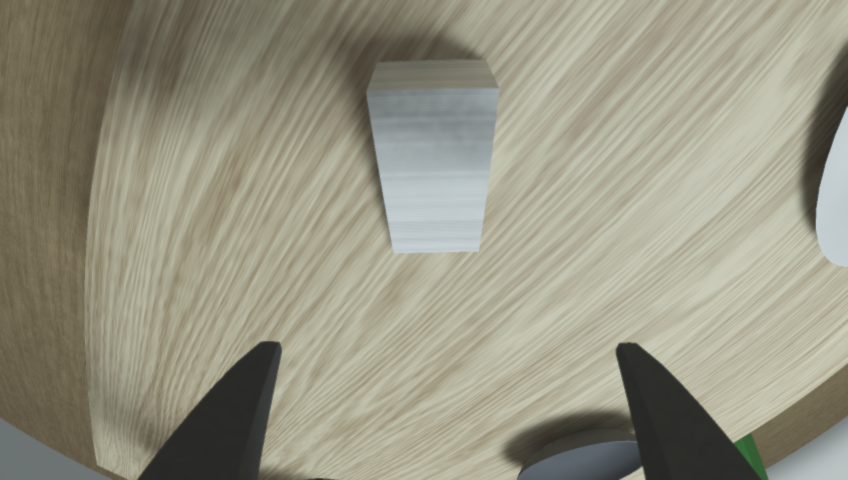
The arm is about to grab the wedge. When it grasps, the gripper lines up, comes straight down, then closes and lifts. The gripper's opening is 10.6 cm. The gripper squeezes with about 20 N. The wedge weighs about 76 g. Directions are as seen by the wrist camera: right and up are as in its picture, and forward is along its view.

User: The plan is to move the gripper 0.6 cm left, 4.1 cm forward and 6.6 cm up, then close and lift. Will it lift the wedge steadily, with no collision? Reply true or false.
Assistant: true

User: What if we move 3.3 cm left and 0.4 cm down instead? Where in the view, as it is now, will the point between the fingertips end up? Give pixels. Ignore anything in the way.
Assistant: [344, 362]

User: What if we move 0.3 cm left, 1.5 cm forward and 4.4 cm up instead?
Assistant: [441, 208]

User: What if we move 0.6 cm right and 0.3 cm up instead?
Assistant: [474, 342]

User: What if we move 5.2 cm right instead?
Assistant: [614, 344]
